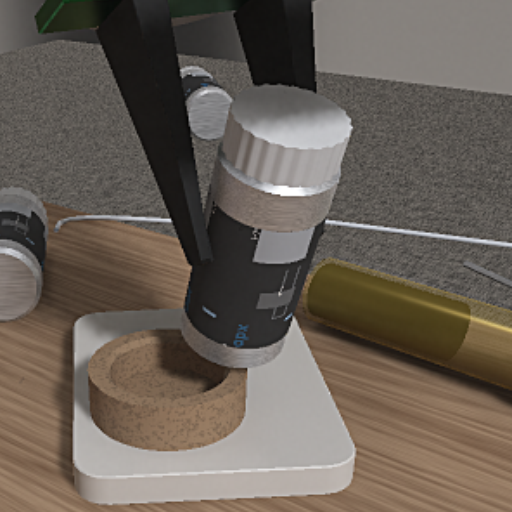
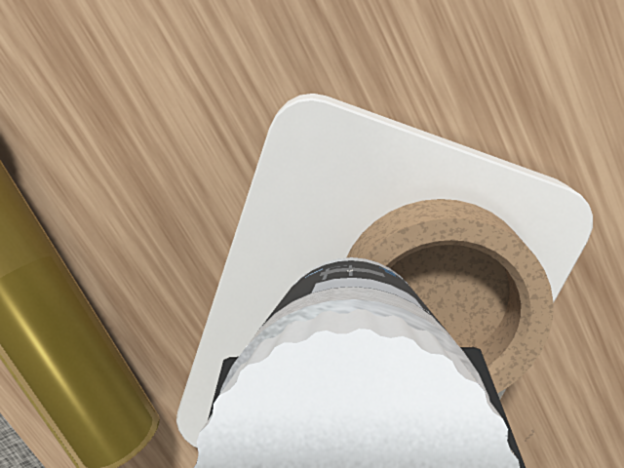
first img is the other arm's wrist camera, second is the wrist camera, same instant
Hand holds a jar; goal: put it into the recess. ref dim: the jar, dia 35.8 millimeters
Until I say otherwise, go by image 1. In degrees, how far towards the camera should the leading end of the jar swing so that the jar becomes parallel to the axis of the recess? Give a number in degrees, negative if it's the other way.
15.1

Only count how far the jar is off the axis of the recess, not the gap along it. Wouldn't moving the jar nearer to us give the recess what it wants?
Yes

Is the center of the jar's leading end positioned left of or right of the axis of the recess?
Right
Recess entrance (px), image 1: [167, 365]
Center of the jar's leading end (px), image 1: [231, 334]
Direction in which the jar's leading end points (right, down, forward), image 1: [-0.10, 0.69, 0.72]
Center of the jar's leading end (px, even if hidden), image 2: [350, 329]
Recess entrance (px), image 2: [445, 318]
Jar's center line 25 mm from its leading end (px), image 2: [351, 354]
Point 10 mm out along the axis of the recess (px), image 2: [453, 338]
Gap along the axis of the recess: 6 mm
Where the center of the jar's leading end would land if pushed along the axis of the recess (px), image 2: [350, 317]
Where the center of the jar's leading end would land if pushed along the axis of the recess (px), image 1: [230, 350]
